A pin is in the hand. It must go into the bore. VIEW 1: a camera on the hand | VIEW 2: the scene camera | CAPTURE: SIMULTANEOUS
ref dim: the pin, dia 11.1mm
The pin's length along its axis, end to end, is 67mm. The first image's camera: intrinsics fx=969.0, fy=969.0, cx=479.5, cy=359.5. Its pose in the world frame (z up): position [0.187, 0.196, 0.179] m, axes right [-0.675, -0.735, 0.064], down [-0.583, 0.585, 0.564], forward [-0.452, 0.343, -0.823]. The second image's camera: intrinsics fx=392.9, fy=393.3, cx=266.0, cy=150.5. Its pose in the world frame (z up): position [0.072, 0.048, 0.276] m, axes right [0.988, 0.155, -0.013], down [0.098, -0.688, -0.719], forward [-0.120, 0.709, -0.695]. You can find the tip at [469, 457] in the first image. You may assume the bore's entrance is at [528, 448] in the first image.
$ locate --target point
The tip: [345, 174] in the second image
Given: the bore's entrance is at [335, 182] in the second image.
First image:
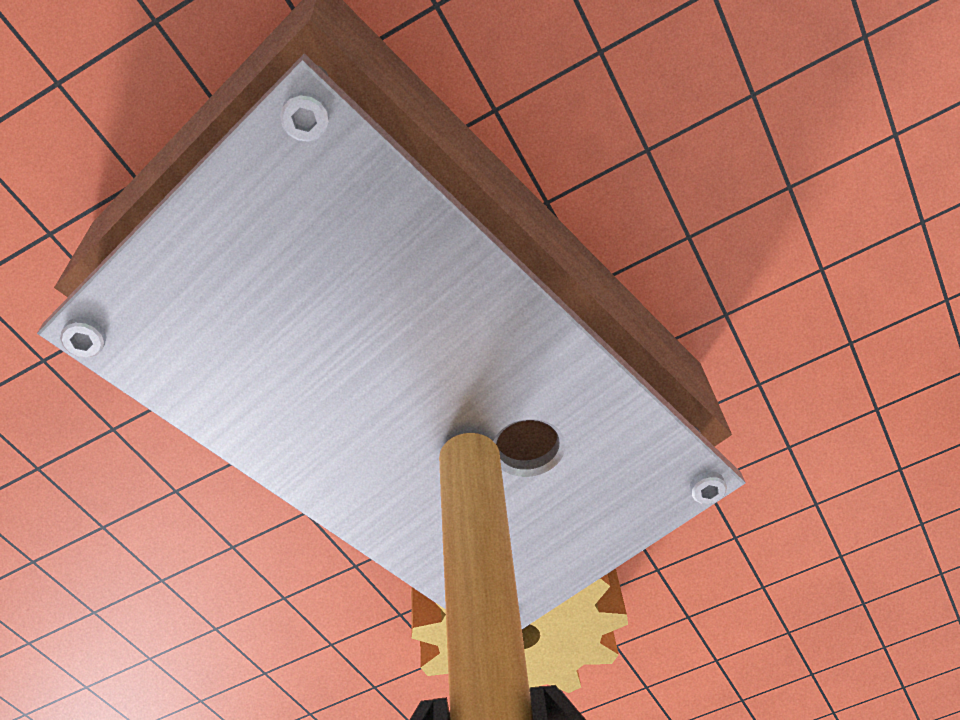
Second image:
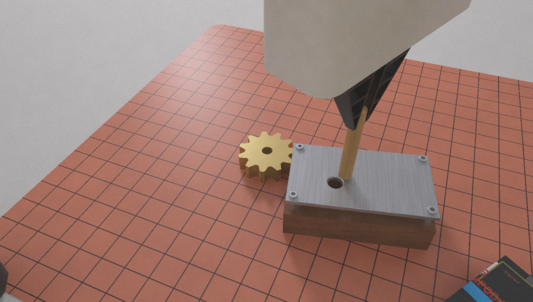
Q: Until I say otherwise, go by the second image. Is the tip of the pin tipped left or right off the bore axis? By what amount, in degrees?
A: 1° left
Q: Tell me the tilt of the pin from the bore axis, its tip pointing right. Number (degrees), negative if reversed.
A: -1
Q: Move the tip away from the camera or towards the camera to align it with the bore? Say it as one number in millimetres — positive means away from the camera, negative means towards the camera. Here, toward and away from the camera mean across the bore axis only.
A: -9
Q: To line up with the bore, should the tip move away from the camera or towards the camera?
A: Towards
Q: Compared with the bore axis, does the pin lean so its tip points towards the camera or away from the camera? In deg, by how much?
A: 1° away
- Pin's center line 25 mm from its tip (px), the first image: [477, 554]
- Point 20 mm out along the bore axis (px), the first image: [541, 524]
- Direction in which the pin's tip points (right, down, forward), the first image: [-0.06, -0.55, 0.84]
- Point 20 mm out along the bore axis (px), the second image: [338, 164]
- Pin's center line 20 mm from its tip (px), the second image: [348, 156]
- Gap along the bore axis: 1 mm
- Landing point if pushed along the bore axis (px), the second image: [344, 175]
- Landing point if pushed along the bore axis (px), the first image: [469, 452]
